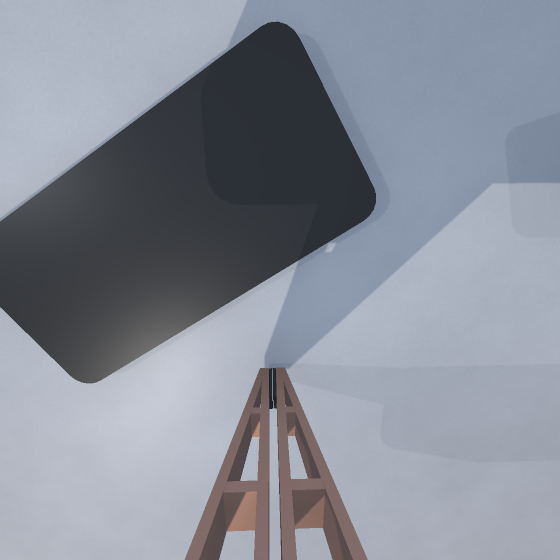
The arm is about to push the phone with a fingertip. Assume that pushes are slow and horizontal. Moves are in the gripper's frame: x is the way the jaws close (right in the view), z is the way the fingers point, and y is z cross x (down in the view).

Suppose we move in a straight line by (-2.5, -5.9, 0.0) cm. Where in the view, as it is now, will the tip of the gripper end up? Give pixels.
(202, 240)

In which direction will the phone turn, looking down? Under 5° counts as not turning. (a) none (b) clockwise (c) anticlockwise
c

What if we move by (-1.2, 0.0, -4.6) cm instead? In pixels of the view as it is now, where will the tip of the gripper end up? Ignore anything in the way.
(233, 473)

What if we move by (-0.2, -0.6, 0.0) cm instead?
(267, 362)

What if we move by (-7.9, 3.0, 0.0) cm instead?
(99, 433)

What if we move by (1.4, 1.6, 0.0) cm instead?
(303, 403)
